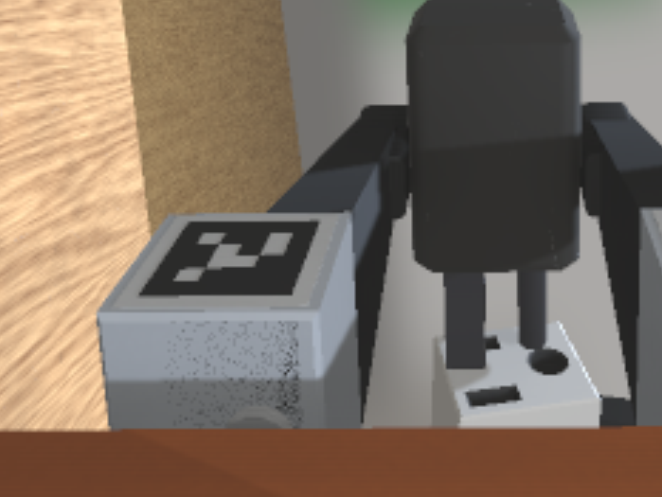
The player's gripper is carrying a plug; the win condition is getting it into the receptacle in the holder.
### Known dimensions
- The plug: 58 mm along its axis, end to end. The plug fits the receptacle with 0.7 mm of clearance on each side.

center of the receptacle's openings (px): x=513, y=365
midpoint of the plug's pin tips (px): x=497, y=343
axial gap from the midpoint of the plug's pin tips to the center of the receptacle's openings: 1.1 mm
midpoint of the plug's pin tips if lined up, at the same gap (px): x=514, y=359
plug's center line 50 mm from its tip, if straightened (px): x=511, y=61
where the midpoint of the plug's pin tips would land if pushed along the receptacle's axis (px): x=497, y=348

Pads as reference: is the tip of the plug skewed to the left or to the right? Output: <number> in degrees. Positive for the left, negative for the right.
0

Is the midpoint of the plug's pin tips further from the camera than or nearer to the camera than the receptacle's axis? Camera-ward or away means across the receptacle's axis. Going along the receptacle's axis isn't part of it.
further

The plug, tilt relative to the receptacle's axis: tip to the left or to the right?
right

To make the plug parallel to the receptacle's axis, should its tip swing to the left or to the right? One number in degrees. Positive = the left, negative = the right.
3

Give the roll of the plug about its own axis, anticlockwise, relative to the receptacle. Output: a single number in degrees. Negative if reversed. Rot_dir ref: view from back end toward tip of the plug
-14

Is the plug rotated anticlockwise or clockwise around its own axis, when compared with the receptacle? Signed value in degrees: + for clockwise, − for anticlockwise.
14
